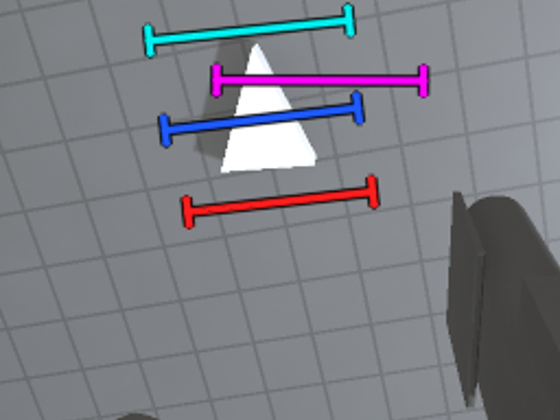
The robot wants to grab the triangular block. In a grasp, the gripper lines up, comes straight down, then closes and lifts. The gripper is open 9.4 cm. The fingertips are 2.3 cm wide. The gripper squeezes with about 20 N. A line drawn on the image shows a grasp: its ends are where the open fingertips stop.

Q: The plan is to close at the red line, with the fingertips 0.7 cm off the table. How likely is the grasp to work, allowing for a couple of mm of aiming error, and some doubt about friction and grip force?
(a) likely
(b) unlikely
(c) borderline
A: b
